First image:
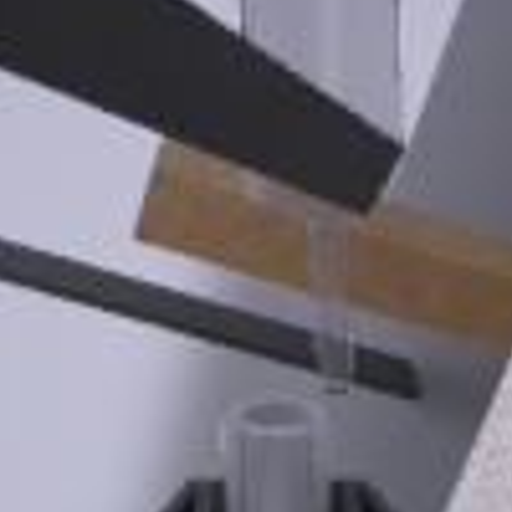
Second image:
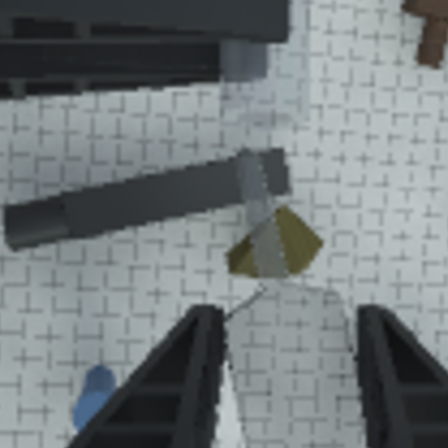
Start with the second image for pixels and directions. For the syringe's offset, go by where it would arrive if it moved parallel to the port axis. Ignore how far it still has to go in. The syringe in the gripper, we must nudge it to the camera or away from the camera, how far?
To the camera, 7 mm.
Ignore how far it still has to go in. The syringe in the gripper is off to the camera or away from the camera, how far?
Away from the camera, 7 mm.
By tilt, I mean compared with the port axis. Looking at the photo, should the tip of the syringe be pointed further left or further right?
It should be pointed further right.
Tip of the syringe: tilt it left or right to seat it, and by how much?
Right by 13°
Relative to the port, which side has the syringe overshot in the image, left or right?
Left
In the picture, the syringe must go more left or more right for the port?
More right
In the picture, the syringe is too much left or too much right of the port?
Too much left
